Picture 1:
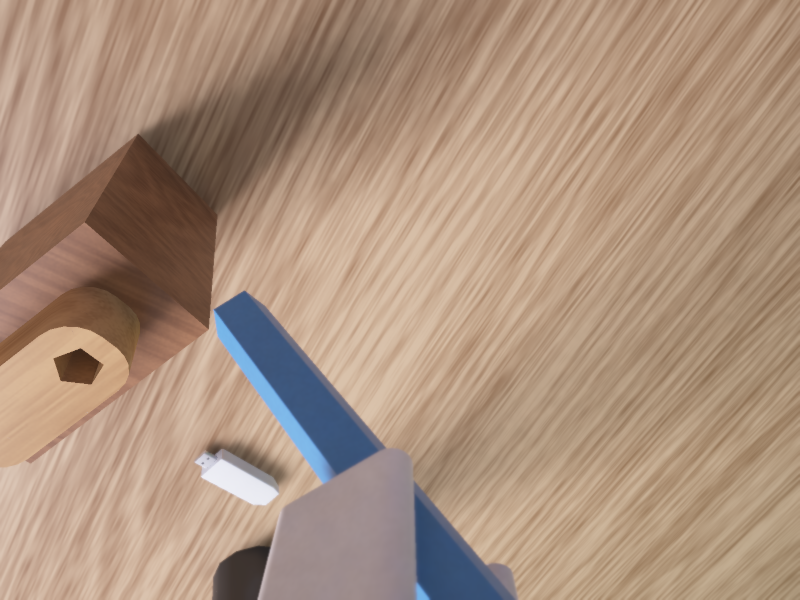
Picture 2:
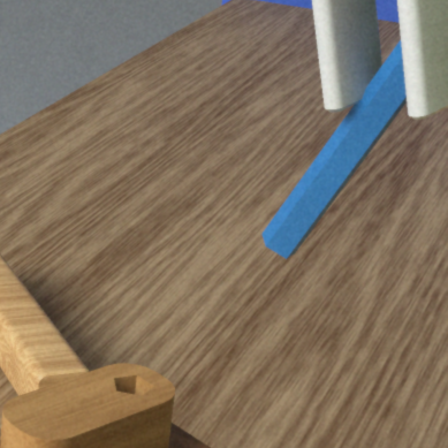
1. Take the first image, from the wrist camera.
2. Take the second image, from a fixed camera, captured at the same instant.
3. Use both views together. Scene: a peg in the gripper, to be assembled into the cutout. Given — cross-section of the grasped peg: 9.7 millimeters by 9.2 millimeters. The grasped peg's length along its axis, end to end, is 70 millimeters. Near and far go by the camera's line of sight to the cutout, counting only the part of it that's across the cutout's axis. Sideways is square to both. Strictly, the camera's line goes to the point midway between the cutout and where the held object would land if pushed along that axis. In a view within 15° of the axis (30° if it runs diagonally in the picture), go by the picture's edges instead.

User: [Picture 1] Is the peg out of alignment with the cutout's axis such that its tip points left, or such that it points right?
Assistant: Left
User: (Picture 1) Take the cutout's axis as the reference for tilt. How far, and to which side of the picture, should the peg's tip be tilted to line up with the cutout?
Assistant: 25° to the right
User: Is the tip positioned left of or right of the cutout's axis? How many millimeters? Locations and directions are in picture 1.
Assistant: 26.0 mm right
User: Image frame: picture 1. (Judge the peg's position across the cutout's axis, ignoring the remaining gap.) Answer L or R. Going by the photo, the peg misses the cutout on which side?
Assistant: R
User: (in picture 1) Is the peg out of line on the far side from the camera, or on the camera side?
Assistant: On the camera side, 36.6 mm.
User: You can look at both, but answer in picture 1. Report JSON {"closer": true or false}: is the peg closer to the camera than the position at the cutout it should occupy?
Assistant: {"closer": true}
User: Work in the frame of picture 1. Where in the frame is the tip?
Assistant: (238, 315)
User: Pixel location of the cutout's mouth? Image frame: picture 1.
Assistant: (78, 367)
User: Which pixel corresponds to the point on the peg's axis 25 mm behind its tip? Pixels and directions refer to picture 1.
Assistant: (310, 406)
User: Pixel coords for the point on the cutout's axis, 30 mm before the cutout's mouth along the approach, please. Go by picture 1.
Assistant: (38, 466)
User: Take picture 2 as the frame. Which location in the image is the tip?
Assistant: (277, 246)
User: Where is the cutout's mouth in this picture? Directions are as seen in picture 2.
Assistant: (132, 385)
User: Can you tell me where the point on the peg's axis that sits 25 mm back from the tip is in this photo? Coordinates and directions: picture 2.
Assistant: (334, 168)
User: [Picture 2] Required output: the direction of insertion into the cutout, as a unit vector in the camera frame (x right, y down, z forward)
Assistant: [-0.04, 0.91, 0.42]
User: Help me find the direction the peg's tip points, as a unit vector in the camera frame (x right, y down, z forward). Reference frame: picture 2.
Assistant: [-0.43, 0.75, 0.50]
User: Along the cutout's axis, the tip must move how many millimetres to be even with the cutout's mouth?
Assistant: 27.2 mm
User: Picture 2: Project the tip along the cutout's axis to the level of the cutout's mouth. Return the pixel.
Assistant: (263, 341)
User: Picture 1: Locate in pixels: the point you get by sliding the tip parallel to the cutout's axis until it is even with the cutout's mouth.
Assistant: (237, 250)
